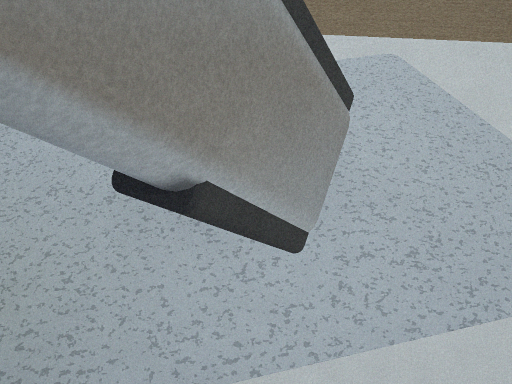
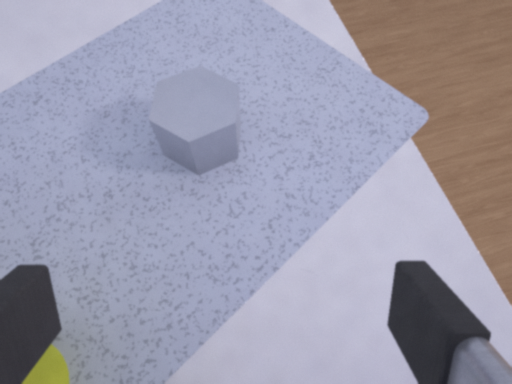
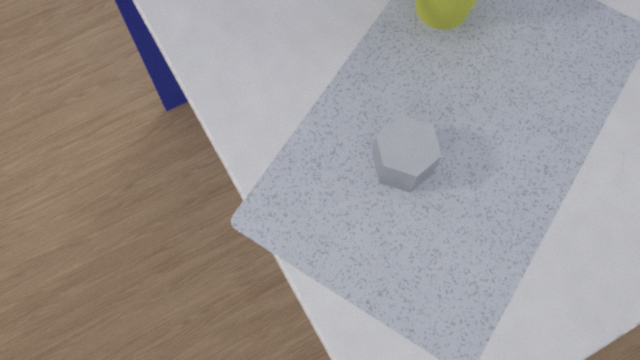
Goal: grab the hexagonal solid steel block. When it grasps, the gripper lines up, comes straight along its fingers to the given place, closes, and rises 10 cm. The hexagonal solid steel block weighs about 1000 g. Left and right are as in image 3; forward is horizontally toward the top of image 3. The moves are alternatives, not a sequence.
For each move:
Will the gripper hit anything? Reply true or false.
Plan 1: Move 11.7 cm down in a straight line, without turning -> true
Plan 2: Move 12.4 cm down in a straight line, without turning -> true
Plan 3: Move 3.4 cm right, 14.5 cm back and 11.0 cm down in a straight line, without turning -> true
